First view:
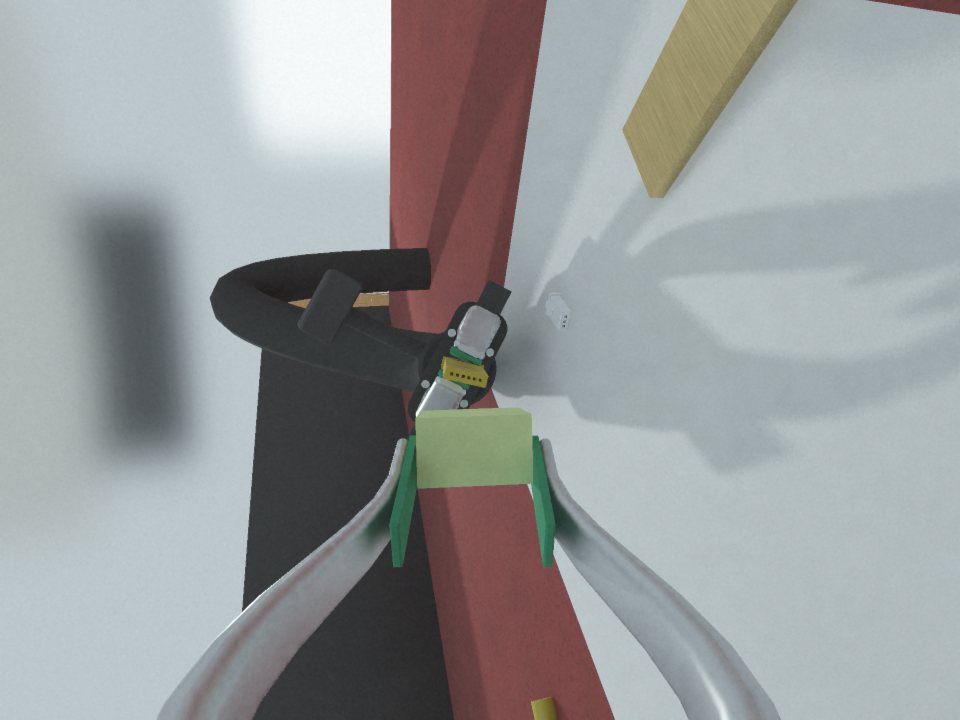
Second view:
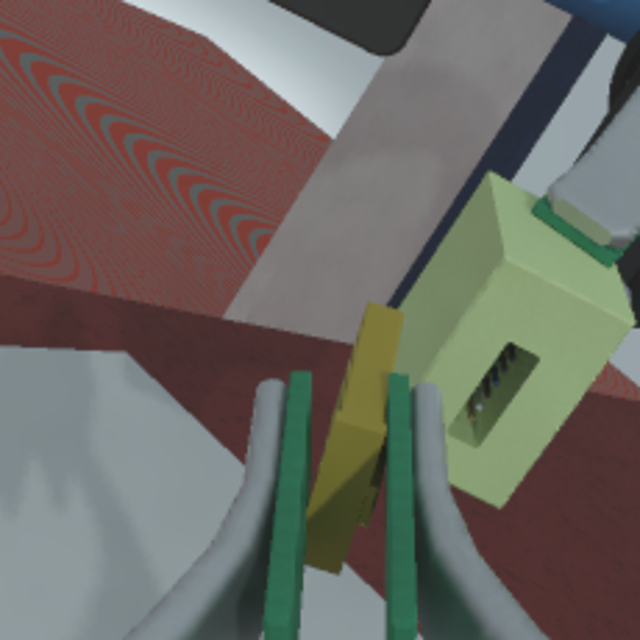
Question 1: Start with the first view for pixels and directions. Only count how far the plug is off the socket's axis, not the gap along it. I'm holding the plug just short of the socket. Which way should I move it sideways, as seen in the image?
Right.
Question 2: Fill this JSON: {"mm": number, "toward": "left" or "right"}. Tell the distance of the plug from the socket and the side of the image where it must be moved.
{"mm": 2.7, "toward": "right"}
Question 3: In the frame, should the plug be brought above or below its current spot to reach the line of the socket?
Below
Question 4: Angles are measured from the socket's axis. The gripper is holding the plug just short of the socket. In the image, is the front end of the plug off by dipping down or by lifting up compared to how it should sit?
down
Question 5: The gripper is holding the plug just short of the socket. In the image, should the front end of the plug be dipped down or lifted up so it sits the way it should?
up
